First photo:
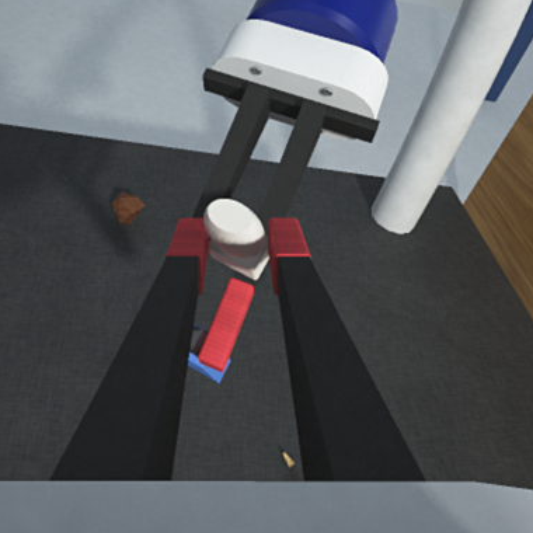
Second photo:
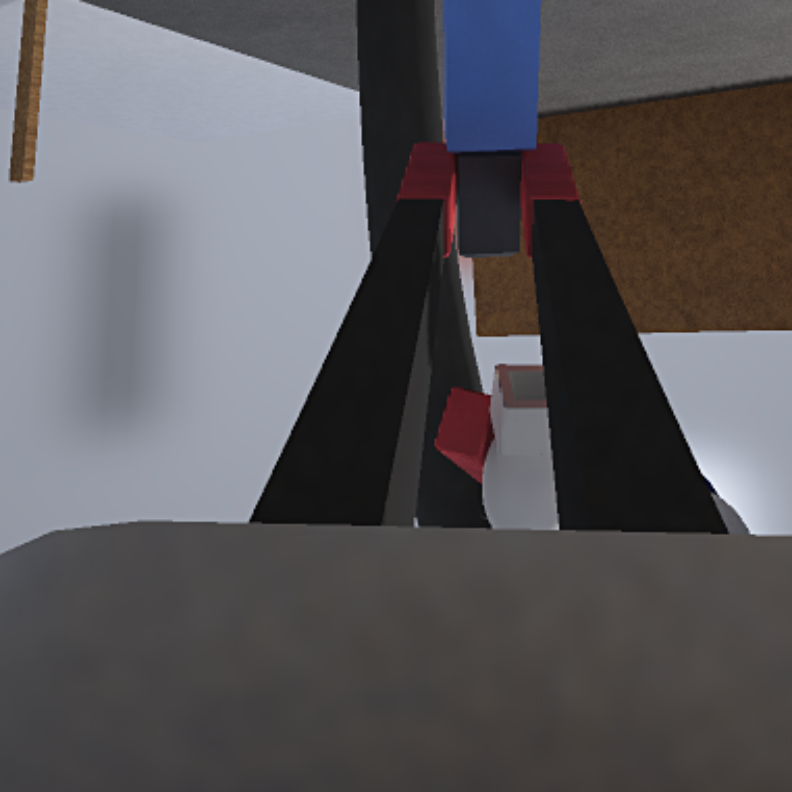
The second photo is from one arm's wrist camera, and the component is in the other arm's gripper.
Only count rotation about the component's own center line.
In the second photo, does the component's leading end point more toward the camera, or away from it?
toward
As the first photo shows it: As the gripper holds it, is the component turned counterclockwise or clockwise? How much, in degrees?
clockwise, 30 degrees
